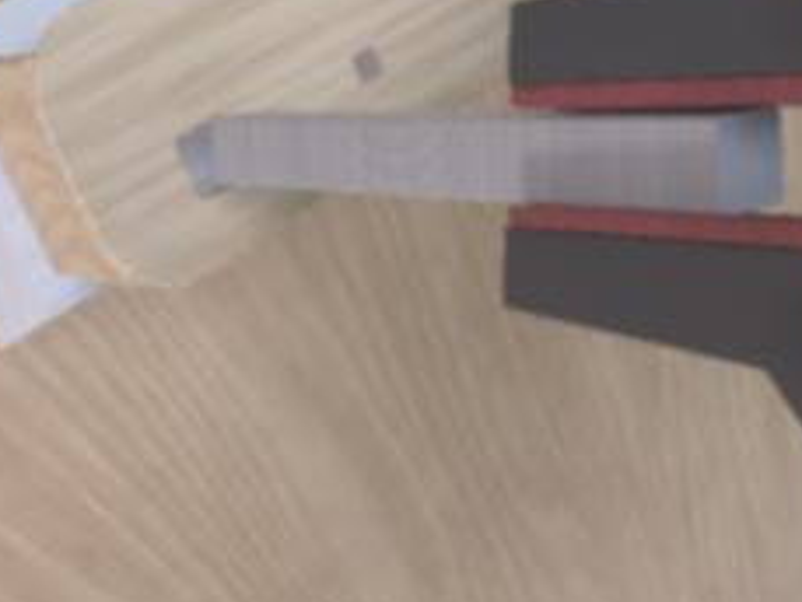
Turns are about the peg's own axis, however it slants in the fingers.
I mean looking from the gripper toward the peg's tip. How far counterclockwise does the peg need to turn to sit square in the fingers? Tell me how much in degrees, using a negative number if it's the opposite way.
-6.7
